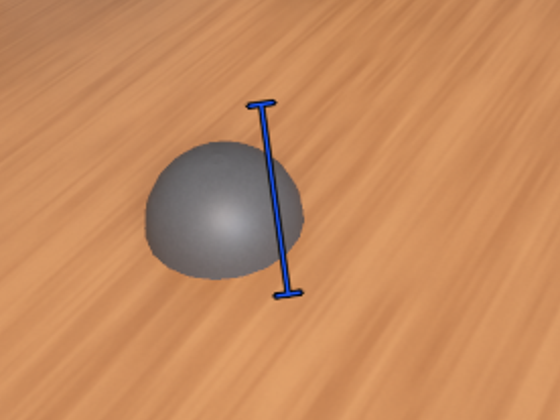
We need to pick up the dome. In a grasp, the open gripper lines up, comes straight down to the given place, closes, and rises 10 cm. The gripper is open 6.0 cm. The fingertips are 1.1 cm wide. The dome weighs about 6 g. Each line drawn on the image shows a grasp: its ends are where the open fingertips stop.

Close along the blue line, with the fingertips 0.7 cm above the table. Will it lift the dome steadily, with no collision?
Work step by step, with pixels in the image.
Open fingertips: [261, 104] and [288, 294]
Way in: clear.
The fingers overlap it by 0.9 cm from their tips.
They meet a corner or a slope.
That's too steep for friction to hold.
Answer: No
